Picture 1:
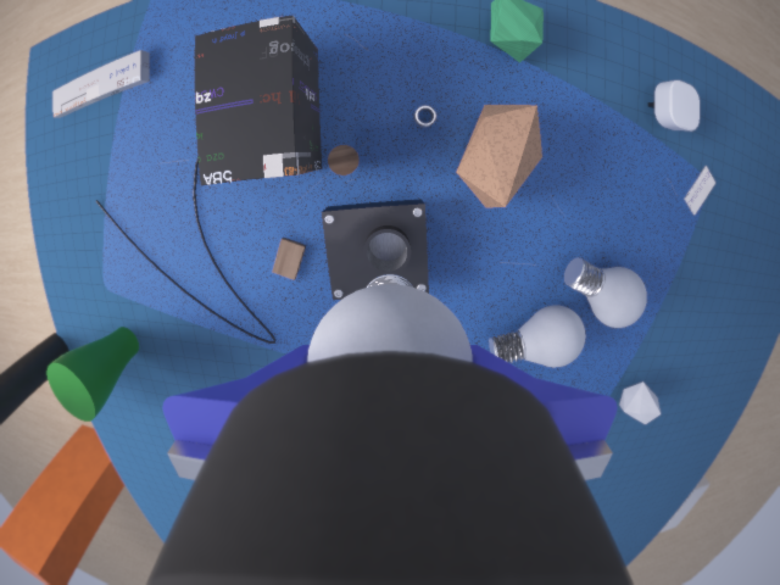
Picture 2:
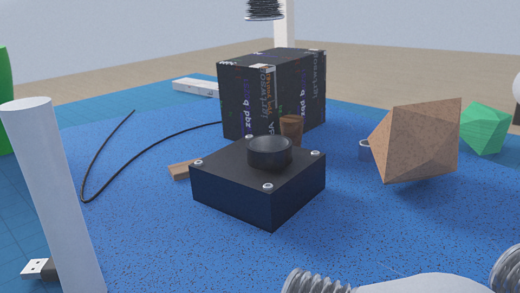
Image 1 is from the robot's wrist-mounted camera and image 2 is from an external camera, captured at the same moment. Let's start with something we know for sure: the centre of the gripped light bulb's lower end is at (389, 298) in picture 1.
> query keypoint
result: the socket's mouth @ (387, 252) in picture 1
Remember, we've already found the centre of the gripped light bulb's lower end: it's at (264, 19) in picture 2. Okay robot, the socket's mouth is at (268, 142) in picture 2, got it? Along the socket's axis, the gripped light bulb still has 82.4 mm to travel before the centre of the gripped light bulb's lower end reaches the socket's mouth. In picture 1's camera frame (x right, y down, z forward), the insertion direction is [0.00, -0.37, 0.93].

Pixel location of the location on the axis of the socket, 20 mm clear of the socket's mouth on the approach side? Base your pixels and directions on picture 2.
(267, 115)
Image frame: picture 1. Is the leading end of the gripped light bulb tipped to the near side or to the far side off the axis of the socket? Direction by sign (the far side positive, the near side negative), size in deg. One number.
0.3
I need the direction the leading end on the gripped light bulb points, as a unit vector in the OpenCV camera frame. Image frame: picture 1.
[0.00, -0.36, 0.93]
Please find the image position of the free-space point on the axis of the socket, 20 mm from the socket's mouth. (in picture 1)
(387, 260)
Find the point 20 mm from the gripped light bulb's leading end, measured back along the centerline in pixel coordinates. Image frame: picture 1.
(389, 317)
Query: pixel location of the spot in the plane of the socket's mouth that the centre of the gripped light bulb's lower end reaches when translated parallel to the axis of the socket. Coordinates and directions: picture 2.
(270, 143)
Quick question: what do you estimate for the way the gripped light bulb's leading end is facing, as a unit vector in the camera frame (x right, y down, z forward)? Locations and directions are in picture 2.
[0.06, 0.92, 0.40]
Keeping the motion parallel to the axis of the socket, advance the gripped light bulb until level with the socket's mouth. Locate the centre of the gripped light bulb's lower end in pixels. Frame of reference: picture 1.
(389, 252)
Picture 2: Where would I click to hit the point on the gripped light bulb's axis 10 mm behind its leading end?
(263, 1)
